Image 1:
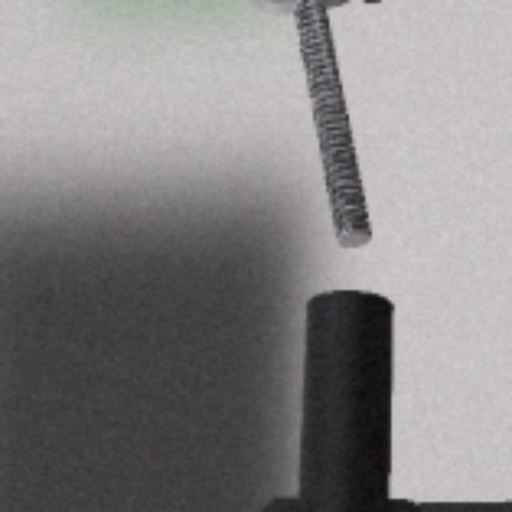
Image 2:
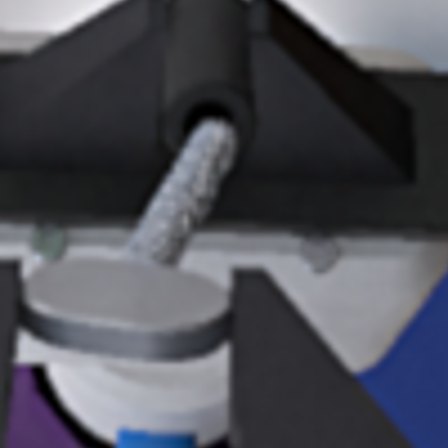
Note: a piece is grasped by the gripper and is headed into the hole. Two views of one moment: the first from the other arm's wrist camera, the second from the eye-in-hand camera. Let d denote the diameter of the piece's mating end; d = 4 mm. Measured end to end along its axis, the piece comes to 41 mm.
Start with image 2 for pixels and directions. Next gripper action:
Swing the piece's rear end 11° right and 10° farther from the camera, pivoting on its tip. Shift the piece 1.8 mm farther from the camera. Then slide it straight in.
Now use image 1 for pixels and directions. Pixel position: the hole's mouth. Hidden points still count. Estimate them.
[350, 301]
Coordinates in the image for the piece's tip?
[354, 240]
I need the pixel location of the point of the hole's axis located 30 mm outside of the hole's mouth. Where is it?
[359, 36]
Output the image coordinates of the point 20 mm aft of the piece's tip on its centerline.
[324, 82]
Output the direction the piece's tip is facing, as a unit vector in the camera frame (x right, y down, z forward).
[0.20, 0.84, -0.50]
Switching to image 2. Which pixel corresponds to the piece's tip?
[215, 142]
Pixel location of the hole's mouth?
[209, 124]
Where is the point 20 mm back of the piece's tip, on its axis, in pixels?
[170, 223]
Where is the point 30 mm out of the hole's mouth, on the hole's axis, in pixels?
[216, 304]
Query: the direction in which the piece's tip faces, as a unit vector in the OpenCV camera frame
[0.17, -0.11, 0.98]
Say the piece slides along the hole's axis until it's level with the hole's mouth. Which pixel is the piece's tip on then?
[213, 106]
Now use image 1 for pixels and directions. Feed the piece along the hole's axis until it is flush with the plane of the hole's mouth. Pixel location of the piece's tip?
[352, 305]
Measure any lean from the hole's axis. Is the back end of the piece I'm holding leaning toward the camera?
No.
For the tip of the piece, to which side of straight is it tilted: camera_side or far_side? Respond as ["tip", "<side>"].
["tip", "camera_side"]
